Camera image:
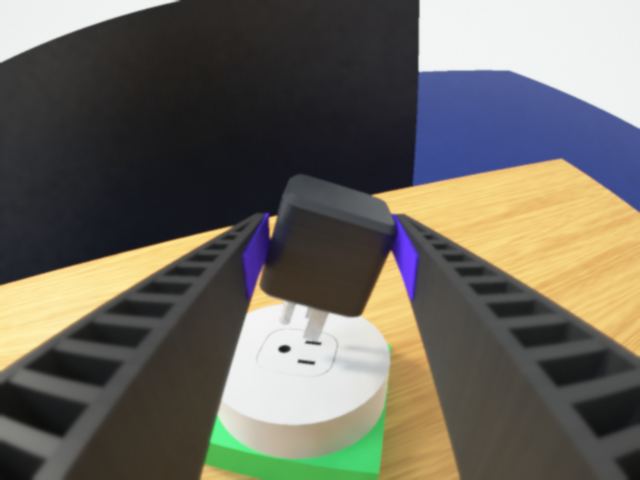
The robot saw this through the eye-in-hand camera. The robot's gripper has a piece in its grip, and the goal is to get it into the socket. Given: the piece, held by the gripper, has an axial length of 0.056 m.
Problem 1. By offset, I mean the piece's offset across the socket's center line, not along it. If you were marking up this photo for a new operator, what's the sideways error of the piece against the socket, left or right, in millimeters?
Right, 1 mm

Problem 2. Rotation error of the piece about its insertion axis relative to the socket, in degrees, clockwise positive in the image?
-10

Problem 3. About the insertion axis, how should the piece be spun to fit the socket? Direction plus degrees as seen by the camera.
CW 10°

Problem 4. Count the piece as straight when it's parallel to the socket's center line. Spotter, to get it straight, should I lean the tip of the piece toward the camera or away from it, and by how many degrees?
Toward the camera, 5°

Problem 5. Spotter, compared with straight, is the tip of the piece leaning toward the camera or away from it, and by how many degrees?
Away from the camera, 5°

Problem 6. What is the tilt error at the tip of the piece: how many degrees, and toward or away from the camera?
5° away from the camera

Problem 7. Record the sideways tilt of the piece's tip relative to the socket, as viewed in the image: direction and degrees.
Left, 18°
